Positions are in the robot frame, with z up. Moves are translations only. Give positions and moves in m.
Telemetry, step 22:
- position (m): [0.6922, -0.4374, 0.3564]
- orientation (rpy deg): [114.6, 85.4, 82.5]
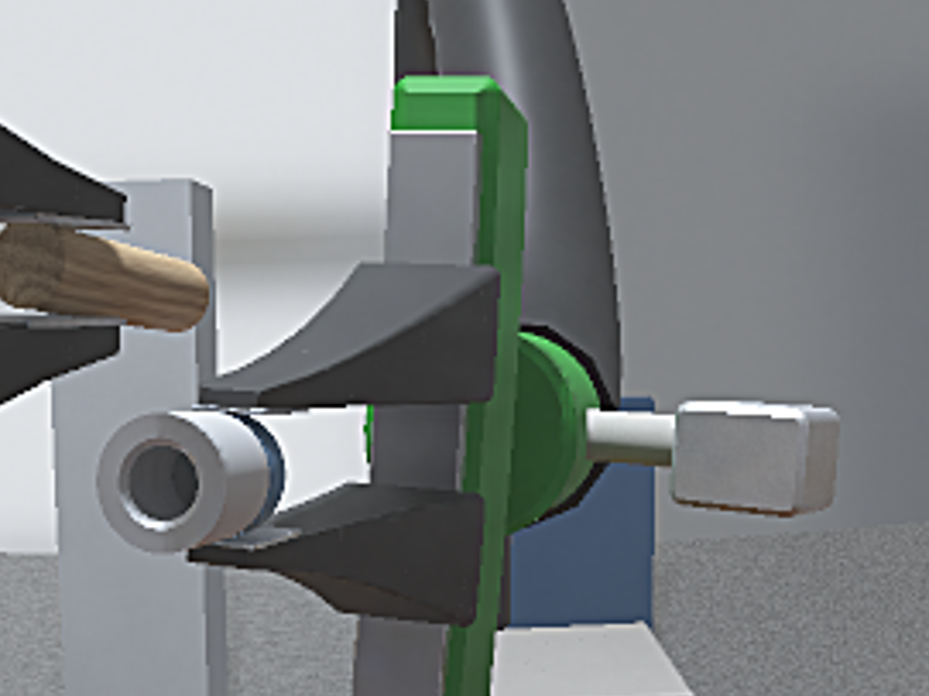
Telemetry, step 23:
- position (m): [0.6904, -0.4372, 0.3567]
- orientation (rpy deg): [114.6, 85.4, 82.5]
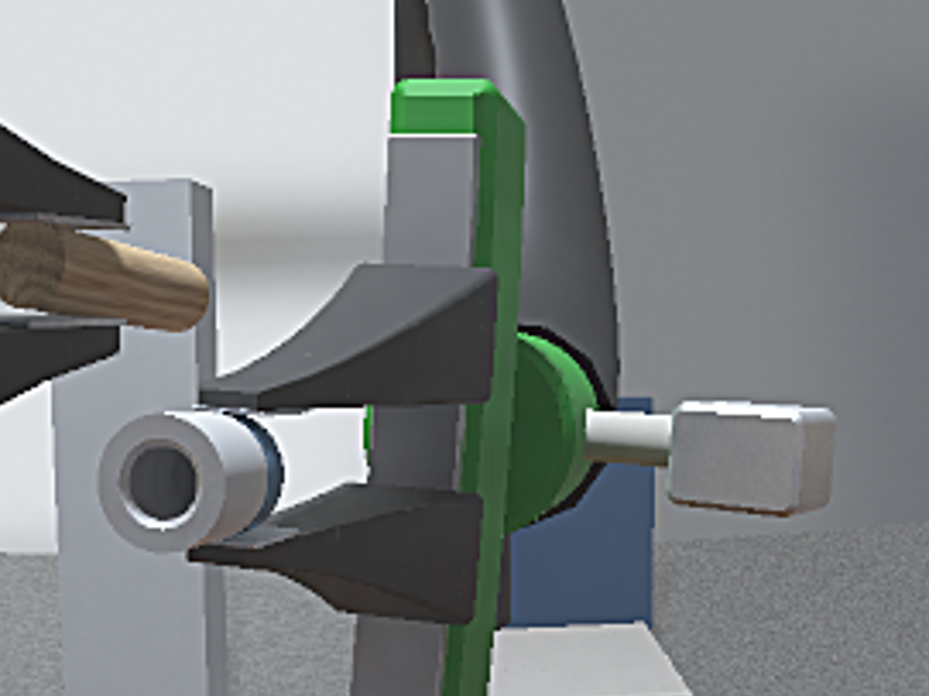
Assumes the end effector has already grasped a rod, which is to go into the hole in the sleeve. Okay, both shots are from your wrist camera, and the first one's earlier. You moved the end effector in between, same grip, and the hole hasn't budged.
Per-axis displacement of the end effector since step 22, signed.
[-0.0018, 0.0002, 0.0003]
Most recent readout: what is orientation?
[114.6, 85.4, 82.5]
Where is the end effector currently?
[0.6904, -0.4372, 0.3567]
